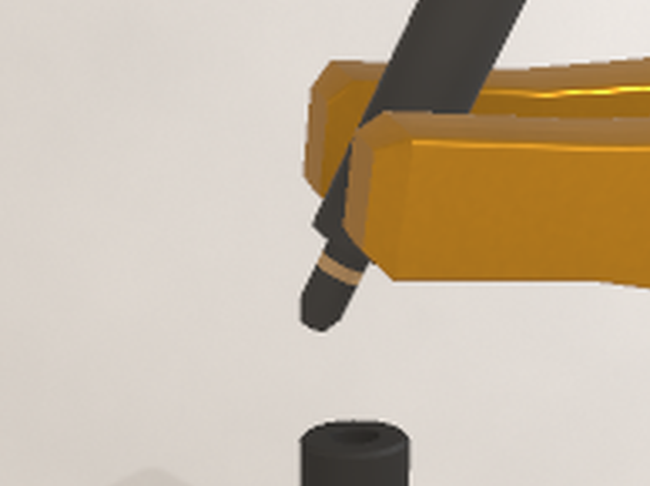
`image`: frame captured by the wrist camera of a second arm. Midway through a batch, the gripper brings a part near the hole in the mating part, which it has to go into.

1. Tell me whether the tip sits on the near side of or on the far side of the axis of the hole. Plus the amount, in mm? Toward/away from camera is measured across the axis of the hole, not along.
Far side, 0.6 mm
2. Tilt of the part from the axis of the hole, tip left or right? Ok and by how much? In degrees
Left, 28 degrees
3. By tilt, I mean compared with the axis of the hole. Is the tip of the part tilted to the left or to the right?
The tip is tilted to the left.
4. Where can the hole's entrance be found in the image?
(354, 435)
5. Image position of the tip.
(312, 325)
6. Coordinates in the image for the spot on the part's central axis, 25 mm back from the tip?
(462, 20)
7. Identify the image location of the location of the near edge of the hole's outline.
(354, 443)
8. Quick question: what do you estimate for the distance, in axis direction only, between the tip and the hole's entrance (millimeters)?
9.2 mm
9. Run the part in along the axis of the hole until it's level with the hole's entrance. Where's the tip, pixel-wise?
(315, 434)
